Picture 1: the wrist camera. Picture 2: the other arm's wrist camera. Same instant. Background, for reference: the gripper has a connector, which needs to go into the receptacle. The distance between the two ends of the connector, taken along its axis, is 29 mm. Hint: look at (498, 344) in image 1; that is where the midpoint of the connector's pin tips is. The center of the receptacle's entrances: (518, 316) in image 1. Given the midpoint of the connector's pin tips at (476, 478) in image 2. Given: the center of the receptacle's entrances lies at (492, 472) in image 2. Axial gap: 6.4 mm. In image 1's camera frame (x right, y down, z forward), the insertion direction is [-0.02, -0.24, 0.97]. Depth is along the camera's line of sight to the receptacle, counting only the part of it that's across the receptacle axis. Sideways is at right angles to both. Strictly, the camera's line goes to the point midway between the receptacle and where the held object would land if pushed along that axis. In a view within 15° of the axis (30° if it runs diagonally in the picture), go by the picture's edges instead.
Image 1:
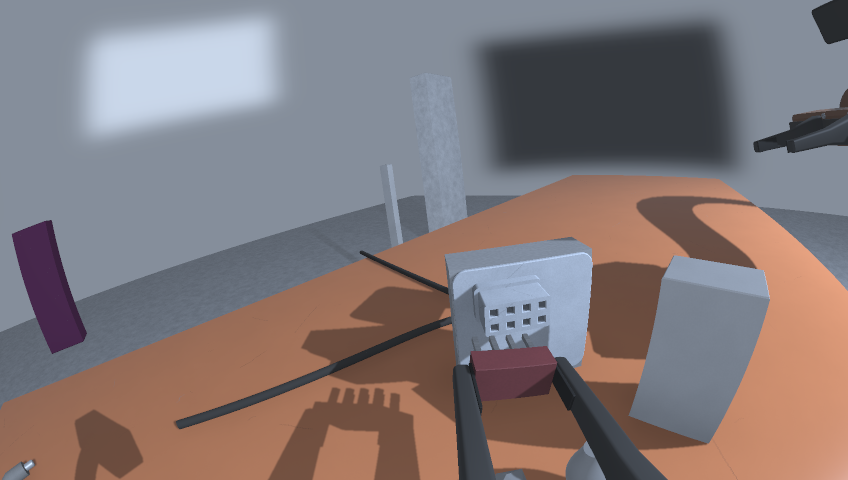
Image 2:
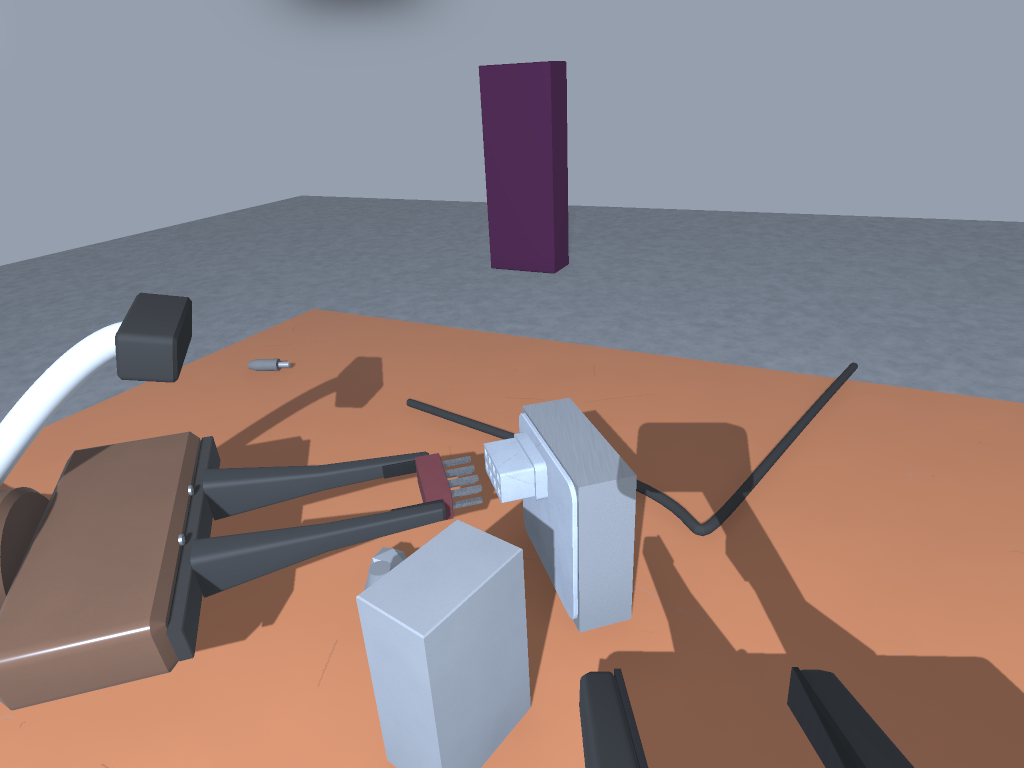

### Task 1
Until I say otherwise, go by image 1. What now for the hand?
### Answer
Roll the connector 8° counterclockwise, as seen from its back end. Move the connector 14.1 mm right and 4.6 mm toward the camera. Then slide it straight in.
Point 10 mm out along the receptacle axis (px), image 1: (524, 327)
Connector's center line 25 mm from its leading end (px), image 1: (512, 377)
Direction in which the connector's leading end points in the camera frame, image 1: [-0.02, -0.24, 0.97]
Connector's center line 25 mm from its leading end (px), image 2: (428, 488)
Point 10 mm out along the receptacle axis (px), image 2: (473, 476)
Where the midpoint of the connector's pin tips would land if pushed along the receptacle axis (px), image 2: (488, 476)
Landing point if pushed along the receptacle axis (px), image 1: (495, 337)
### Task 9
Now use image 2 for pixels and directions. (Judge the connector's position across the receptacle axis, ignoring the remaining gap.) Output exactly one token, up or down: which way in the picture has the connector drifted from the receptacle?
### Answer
down
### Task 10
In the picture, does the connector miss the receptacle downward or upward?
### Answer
It misses downward in the picture.
